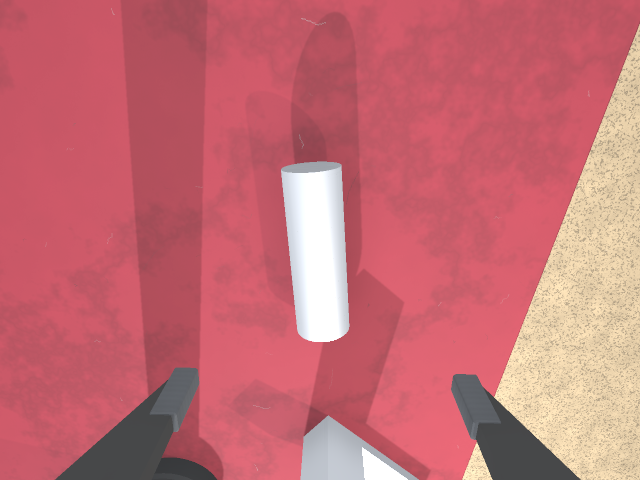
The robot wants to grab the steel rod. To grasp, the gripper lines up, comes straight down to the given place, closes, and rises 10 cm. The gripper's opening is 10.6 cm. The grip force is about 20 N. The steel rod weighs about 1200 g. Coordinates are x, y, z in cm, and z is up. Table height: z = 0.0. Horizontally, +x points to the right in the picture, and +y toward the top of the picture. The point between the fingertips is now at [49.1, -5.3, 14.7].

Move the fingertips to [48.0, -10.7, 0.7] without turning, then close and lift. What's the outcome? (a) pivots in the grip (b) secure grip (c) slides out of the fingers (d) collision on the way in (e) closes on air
a
